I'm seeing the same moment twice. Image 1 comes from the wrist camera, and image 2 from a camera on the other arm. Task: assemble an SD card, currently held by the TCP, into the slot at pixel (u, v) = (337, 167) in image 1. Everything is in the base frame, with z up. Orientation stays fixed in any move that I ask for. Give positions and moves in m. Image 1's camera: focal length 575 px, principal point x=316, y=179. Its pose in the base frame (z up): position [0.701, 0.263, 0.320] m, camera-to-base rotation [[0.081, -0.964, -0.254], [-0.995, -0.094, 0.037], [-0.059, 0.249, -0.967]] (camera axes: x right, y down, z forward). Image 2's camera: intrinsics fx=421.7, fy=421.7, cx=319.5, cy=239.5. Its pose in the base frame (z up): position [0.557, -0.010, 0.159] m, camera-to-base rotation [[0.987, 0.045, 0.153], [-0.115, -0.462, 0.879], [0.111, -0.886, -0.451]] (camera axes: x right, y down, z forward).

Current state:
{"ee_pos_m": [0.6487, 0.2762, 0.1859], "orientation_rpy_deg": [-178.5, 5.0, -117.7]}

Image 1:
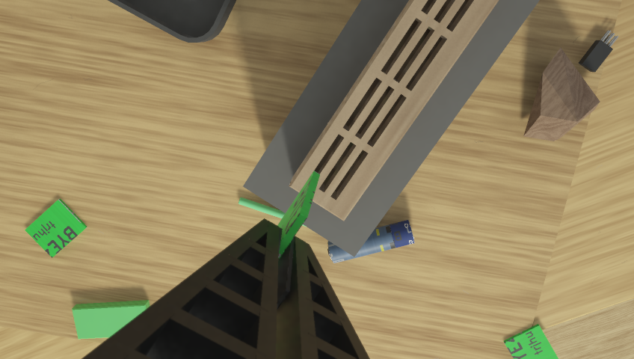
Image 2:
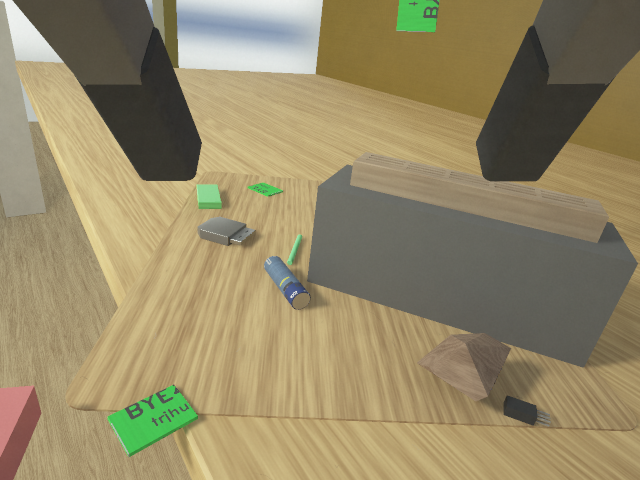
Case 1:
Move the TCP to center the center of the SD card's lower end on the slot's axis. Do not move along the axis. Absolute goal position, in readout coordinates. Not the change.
[0.6419, 0.2654, 0.1859]
